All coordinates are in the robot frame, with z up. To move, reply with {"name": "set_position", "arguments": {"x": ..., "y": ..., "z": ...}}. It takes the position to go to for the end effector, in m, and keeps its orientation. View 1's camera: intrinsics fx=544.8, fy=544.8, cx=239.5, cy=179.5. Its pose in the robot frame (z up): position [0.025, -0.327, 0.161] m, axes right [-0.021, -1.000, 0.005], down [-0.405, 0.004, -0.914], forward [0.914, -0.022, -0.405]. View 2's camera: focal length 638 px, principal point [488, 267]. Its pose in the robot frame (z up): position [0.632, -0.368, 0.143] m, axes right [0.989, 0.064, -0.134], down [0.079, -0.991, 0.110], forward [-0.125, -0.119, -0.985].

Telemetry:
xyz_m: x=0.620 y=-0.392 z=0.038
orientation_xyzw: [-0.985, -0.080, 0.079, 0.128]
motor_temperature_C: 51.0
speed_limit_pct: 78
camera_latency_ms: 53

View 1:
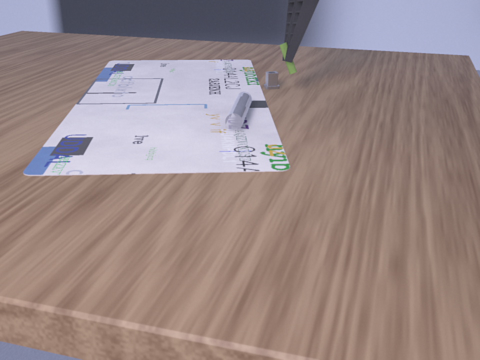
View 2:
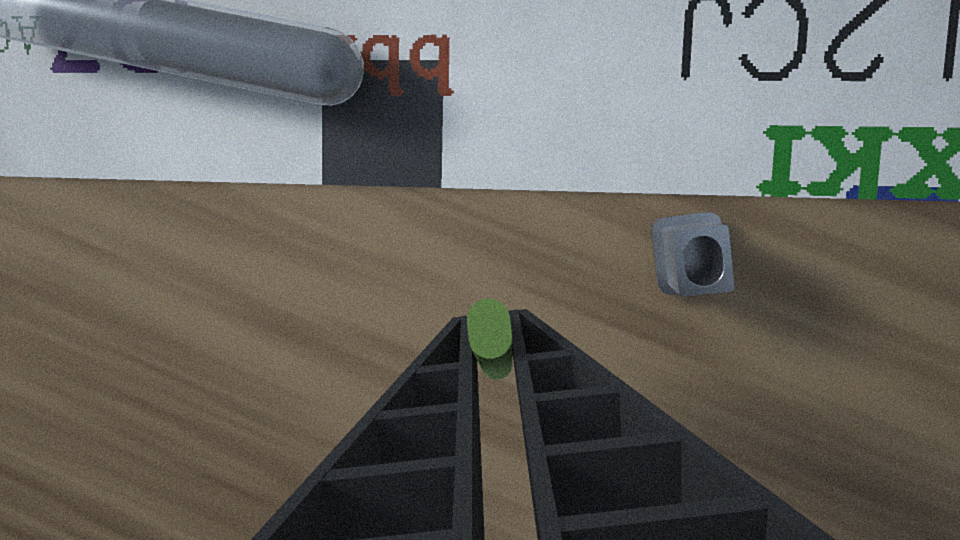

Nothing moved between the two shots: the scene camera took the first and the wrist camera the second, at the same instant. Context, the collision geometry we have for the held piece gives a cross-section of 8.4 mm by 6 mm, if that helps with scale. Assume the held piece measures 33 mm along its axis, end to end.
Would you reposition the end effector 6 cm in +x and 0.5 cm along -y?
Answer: {"name": "set_position", "arguments": {"x": 0.680, "y": -0.397, "z": 0.038}}

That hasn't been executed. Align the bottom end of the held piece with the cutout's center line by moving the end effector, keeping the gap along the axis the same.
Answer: {"name": "set_position", "arguments": {"x": 0.657, "y": -0.372, "z": 0.038}}
